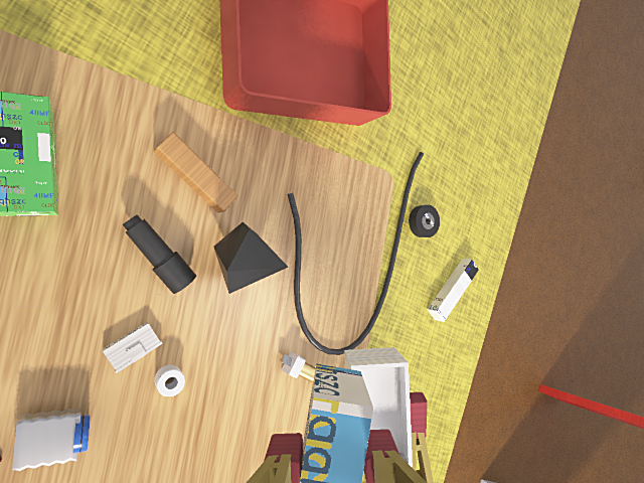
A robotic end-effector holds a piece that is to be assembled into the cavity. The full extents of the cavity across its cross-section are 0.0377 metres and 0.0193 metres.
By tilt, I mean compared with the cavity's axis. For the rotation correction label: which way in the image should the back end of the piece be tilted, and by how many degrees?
Right, 3°
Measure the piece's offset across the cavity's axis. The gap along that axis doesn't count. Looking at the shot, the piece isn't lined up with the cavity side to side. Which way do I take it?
Right
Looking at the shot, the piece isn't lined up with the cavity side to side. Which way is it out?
Left
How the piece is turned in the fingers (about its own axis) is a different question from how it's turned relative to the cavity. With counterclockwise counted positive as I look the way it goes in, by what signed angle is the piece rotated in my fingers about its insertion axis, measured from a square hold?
-12°
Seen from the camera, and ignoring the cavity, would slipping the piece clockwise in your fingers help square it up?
No
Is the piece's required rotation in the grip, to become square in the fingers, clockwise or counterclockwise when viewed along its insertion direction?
Counterclockwise
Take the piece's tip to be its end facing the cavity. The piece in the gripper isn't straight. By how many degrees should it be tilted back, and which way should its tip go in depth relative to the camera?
4°, tip toward the camera
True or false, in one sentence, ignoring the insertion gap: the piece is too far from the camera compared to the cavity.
False, it is not too far from the camera.
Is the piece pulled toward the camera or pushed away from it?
pulled
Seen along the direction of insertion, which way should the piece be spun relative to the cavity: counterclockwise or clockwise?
It should be spun counterclockwise.
